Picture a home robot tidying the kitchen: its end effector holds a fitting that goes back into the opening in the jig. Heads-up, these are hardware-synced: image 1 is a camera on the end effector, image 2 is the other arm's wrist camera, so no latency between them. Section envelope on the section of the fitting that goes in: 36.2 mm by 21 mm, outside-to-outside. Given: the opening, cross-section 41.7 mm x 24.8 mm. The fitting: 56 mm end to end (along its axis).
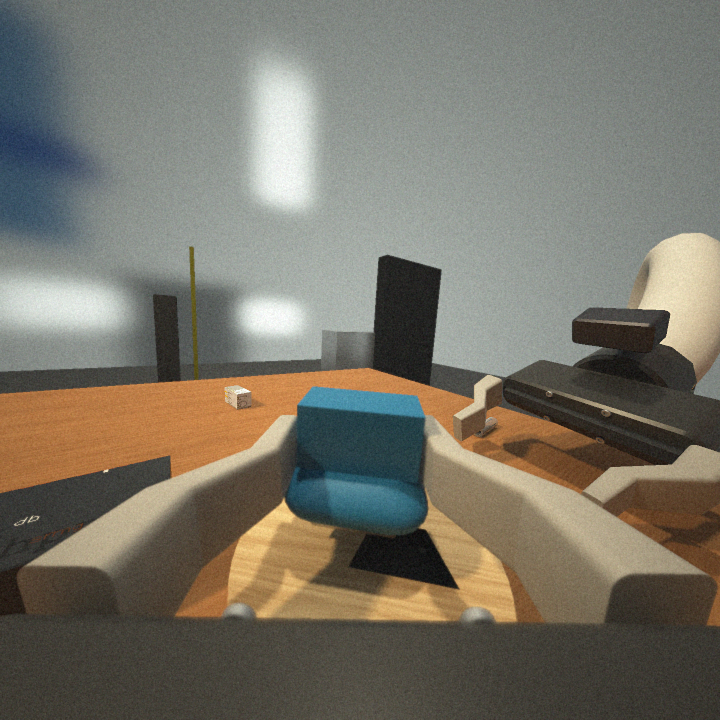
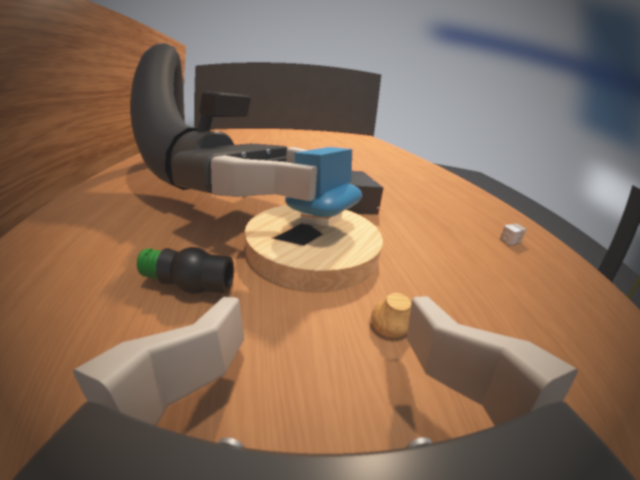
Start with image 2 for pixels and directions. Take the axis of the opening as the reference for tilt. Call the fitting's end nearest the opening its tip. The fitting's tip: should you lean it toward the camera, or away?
away

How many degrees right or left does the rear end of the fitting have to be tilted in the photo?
4.2° right.

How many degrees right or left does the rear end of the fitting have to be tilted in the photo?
4.2° right.

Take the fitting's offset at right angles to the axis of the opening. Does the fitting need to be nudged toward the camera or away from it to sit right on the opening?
Toward it

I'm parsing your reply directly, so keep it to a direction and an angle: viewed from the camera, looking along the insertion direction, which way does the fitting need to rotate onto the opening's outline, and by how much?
clockwise 1.8°

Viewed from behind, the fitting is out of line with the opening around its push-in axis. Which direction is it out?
Counterclockwise

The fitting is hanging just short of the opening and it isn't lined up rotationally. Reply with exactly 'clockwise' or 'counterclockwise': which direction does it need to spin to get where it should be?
clockwise

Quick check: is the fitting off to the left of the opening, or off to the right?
It's off to the right.
